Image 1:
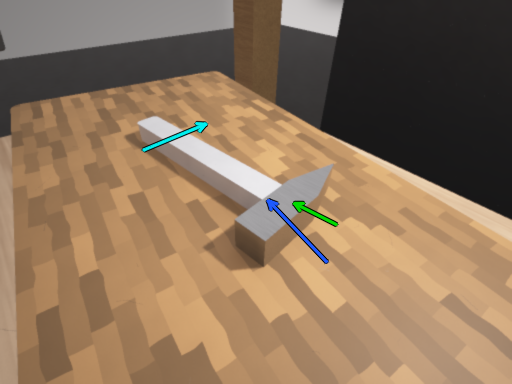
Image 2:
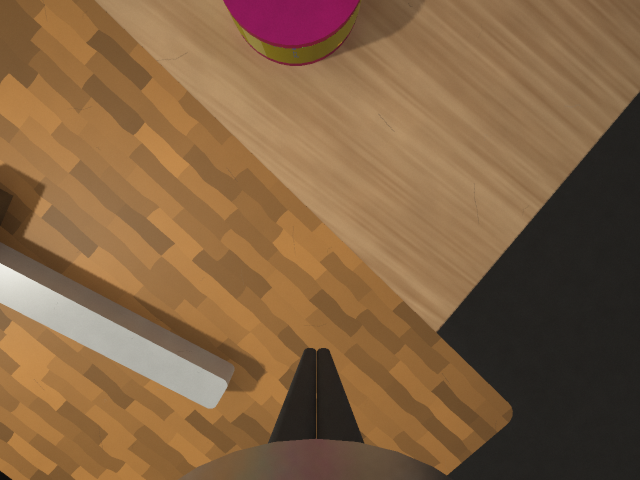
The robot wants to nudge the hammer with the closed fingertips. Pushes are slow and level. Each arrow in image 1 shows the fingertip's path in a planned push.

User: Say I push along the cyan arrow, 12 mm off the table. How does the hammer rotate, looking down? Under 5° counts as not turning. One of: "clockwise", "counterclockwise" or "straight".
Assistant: clockwise
